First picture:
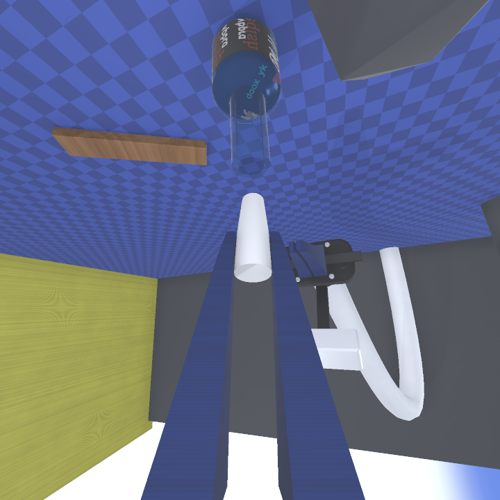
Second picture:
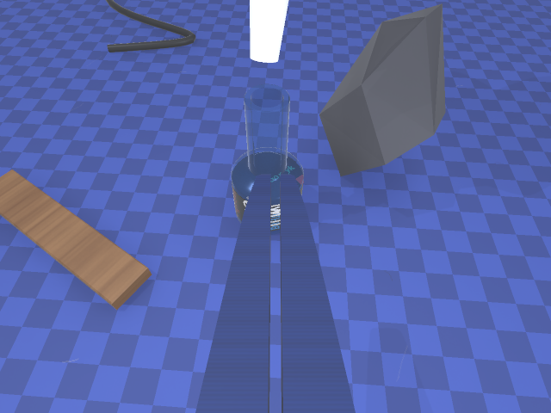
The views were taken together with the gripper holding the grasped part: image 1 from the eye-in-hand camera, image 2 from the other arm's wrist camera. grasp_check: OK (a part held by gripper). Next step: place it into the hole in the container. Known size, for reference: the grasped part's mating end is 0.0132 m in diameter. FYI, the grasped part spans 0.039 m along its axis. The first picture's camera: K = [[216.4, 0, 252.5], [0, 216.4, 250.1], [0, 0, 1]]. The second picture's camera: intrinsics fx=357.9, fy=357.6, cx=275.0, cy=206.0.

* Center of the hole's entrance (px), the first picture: (251, 166)
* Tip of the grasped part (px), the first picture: (252, 201)
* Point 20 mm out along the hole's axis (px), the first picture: (253, 203)
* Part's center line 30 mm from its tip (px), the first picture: (252, 253)
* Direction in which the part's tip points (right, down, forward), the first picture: [0.00, -0.81, 0.58]
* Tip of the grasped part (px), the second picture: (264, 59)
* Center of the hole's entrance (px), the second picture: (267, 97)
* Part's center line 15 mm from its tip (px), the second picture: (267, 13)
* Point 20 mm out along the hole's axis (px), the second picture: (266, 50)
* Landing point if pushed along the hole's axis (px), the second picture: (264, 99)
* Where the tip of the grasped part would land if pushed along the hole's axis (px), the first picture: (251, 169)

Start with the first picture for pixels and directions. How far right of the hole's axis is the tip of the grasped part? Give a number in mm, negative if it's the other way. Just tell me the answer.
-0.2

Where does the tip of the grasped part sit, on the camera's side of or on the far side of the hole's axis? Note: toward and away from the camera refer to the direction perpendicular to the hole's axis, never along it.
Far side

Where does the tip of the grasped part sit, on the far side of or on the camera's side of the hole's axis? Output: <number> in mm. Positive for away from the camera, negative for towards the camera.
+2.0

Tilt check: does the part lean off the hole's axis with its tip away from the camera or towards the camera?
Away

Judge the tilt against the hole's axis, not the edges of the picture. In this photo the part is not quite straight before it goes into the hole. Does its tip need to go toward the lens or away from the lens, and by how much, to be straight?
Toward the lens, 20°
